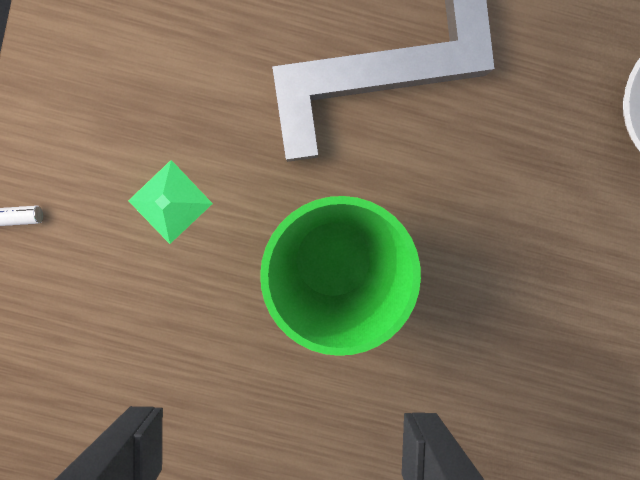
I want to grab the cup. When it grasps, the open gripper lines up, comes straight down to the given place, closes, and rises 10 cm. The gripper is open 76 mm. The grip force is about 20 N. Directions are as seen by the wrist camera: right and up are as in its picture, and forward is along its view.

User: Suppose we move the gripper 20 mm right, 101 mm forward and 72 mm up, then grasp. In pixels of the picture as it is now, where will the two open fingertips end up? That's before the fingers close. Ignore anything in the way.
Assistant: (263, 222) and (409, 226)

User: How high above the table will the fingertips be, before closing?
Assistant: 41 mm

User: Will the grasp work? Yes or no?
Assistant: Yes
